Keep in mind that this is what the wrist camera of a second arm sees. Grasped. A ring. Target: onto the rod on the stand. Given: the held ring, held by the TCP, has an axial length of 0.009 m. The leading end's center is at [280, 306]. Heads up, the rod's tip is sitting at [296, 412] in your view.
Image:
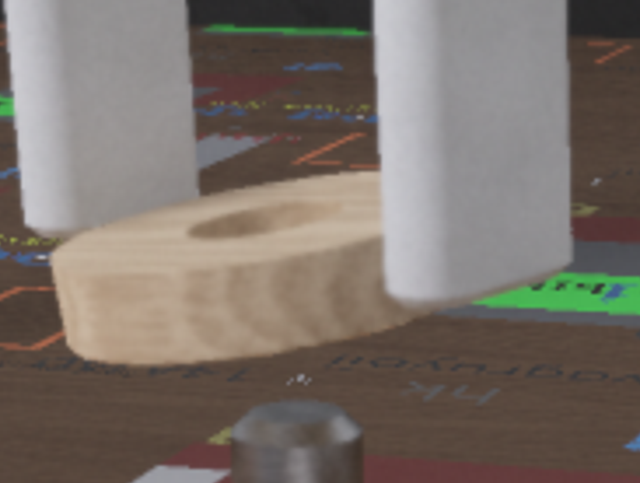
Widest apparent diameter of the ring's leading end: 430 px
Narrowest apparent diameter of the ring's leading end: 88 px
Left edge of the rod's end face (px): [248, 413]
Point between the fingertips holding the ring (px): [286, 252]
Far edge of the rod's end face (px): [296, 400]
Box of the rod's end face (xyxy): [248, 400, 343, 423]
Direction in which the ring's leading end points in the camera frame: [0.16, 0.94, 0.31]
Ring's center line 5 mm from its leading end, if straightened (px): [279, 258]
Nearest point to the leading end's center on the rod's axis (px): [294, 302]
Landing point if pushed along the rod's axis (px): [282, 416]

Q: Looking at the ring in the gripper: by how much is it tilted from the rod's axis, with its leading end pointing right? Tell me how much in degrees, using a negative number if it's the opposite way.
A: 8.7
